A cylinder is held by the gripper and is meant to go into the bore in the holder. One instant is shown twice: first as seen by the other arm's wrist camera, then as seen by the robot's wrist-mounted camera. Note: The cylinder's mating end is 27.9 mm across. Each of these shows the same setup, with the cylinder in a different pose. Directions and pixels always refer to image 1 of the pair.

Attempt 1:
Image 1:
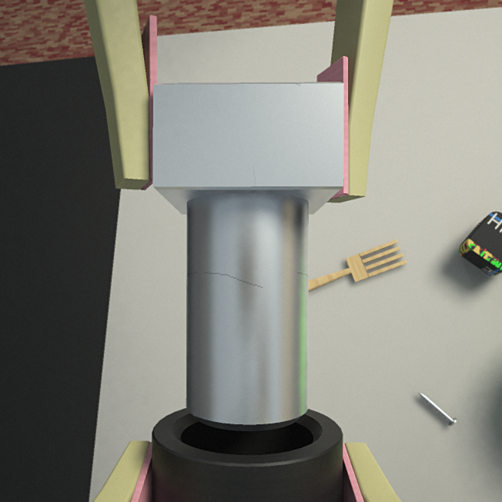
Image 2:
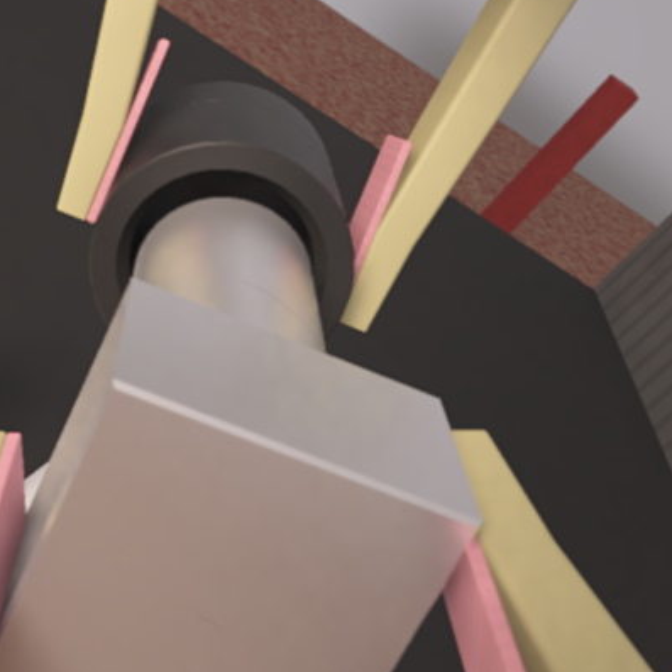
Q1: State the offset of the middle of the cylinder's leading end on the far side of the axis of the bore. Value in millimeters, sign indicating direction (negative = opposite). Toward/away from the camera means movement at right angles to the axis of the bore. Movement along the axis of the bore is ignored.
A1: 0
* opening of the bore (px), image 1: (246, 425)

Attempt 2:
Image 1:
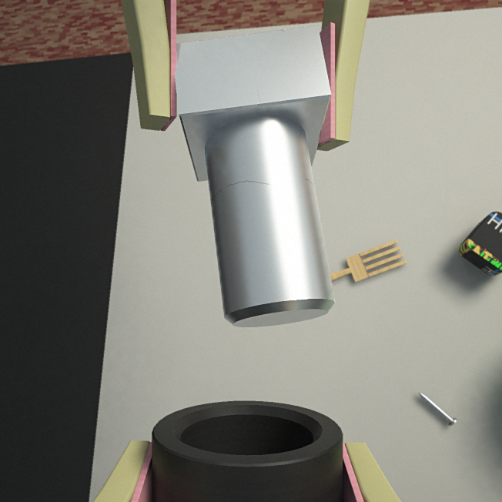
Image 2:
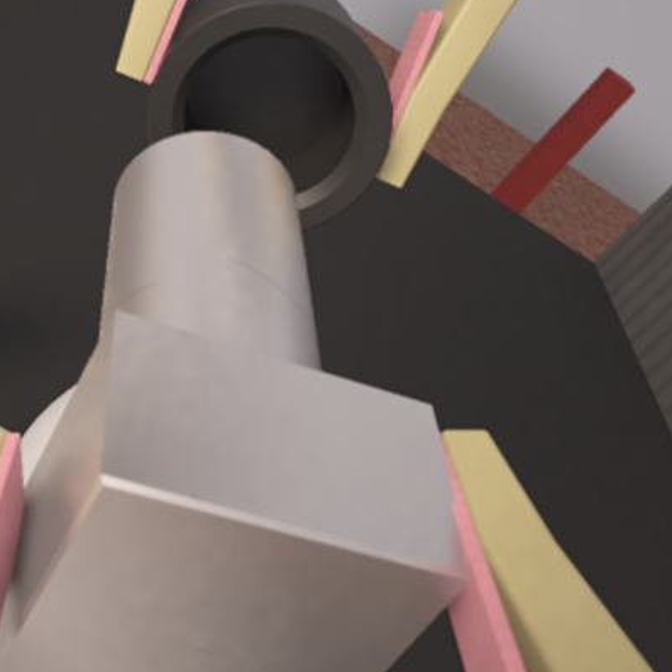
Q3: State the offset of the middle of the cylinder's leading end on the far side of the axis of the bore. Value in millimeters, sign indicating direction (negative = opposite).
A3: 9
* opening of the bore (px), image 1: (246, 425)
